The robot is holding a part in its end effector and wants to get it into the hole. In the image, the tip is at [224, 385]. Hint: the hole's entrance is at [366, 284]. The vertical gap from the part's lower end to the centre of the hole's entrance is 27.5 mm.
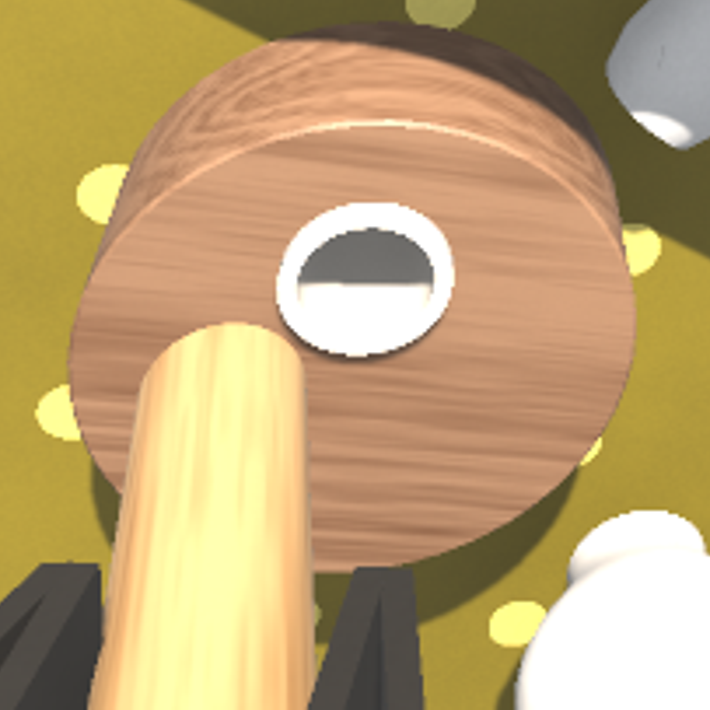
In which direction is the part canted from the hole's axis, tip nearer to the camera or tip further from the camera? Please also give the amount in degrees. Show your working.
Tip at [224, 385]
30 mm back along its center line: [209, 614]
If it were straight, that would be at [166, 679]
The difference has a component of 56.5 px nearer to the camera
At about 10.8 px/mm, that's 56.5 / 10.8 = 5.2 mm
Its tail end leans asin(5.2 / 30) = 10° that way, so its tip points further from the camera
=> further, 10 degrees

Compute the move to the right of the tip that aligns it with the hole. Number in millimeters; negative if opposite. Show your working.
Tip at [224, 385], hole at [366, 284]
Gap along the axis ≈ 27.5 mm
Pushed straight in, it lands at [259, 206]
Its miss has a component of 116.7 px to the left
Scale that way ≈ 9.43 px/mm
Offset = 116.7 / 9.43 = 12.4 mm
=> 12.4

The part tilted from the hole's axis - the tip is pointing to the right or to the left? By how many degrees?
left, 5 degrees

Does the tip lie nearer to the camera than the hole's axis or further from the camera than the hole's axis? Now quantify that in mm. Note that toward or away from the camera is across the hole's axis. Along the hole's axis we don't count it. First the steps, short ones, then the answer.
Tip at [224, 385], hole at [366, 284]
Gap along the axis ≈ 27.5 mm
Pushed straight in, it lands at [259, 206]
Its miss has a component of 74.9 px nearer to the camera
Scale that way ≈ 7.74 px/mm
Offset = 74.9 / 7.74 = 9.7 mm
=> nearer, 9.7 mm
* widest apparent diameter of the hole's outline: 140 px
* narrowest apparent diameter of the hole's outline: 111 px
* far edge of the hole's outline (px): [358, 340]
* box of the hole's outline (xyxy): [296, 227, 434, 340]
